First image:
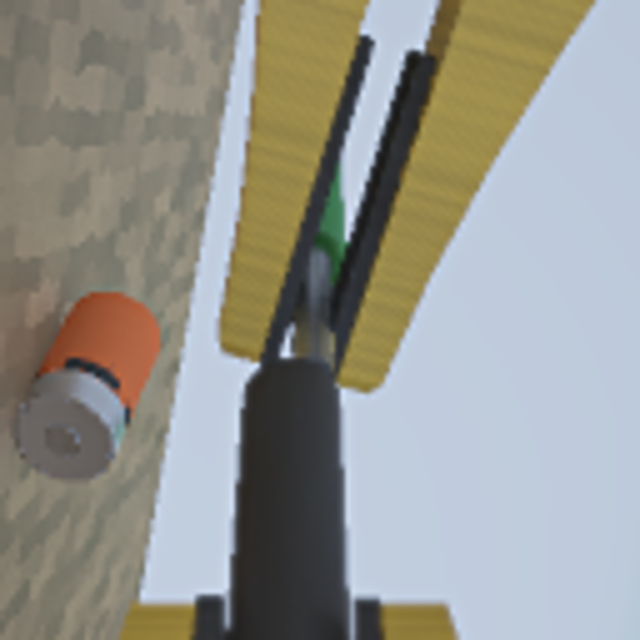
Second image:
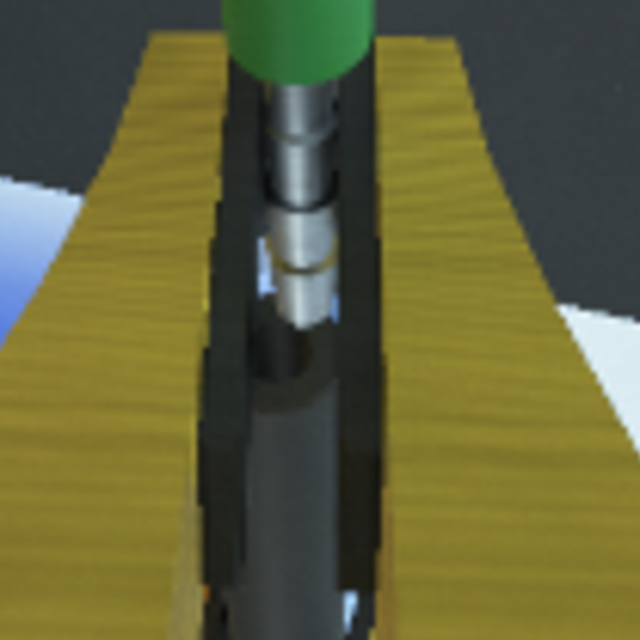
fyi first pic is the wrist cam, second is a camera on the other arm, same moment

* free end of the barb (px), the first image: (312, 370)
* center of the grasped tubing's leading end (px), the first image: (291, 400)
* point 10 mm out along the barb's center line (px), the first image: (313, 418)
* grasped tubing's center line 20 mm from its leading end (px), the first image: (289, 507)
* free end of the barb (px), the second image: (304, 301)
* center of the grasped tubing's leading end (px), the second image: (275, 349)
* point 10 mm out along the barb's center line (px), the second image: (305, 383)
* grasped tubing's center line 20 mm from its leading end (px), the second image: (281, 495)
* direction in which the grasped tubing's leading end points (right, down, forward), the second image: [-0.06, -0.70, -0.71]
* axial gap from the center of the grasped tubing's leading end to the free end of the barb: 6.6 mm
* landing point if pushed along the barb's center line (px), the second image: (272, 294)
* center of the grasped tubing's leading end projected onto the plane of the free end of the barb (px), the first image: (291, 369)
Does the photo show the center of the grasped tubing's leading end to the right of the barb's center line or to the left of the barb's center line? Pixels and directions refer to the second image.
left
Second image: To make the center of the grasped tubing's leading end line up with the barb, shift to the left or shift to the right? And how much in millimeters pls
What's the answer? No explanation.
2.0 mm right
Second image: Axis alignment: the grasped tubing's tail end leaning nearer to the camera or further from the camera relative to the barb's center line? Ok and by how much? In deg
0°
